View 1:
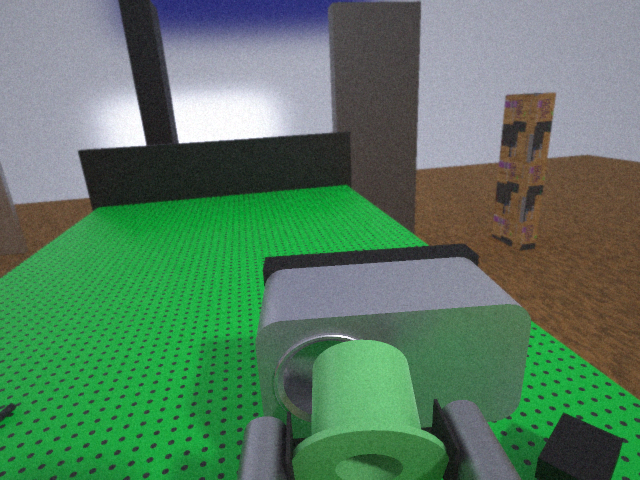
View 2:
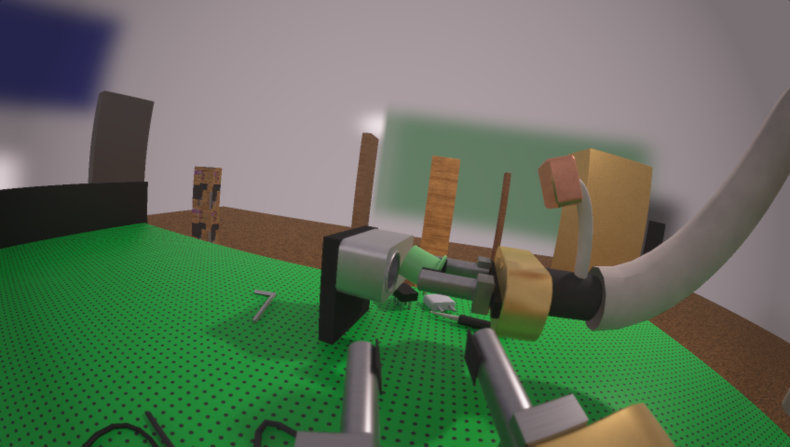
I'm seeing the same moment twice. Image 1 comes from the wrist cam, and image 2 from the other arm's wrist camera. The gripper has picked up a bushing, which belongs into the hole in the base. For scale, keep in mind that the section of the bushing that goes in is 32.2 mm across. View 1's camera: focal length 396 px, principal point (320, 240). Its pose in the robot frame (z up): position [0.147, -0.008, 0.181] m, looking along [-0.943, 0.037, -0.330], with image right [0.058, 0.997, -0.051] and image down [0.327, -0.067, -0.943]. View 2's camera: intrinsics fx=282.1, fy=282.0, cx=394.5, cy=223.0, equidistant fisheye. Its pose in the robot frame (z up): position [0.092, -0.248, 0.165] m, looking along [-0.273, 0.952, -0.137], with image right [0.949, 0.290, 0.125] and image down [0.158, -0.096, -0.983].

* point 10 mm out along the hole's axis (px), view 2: (404, 274)
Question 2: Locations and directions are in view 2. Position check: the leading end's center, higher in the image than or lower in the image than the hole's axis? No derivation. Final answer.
higher
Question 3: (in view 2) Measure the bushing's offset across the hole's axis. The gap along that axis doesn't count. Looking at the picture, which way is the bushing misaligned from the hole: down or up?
Up
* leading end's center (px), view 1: (360, 370)
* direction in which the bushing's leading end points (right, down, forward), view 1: [0.00, -0.61, 0.79]
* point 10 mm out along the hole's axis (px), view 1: (331, 403)
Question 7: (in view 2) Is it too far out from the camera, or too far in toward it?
Too far out from the camera, 6 mm.
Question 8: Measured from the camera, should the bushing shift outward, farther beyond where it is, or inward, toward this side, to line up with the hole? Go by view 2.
Inward
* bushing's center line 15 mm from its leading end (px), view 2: (420, 267)
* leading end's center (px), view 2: (407, 259)
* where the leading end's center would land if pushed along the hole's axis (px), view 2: (398, 258)
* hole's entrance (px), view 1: (329, 383)
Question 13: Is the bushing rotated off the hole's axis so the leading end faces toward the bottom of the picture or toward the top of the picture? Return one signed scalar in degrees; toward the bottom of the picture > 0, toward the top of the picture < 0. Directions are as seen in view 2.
-18.6
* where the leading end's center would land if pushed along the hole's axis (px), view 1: (356, 354)
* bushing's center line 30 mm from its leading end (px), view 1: (368, 464)
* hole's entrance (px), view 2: (394, 272)
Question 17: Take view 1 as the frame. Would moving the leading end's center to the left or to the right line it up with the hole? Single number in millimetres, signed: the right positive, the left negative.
-11
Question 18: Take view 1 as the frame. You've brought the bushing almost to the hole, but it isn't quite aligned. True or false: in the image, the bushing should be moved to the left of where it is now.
True
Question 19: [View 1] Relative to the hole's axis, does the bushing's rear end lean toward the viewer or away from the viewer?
away
